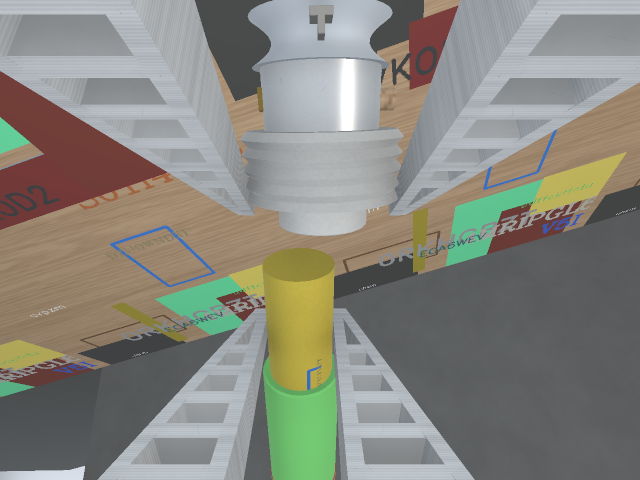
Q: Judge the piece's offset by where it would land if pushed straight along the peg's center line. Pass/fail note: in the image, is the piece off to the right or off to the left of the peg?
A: Off to the right

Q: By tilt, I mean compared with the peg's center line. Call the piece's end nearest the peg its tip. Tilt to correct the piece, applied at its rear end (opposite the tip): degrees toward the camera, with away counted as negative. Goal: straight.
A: 4°

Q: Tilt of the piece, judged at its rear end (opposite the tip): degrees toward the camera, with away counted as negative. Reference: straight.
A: -4°

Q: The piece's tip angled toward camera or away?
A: toward

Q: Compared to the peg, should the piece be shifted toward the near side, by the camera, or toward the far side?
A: Toward the near side, 5.1 mm.

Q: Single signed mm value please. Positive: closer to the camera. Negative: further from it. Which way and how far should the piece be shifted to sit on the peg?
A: 5.1
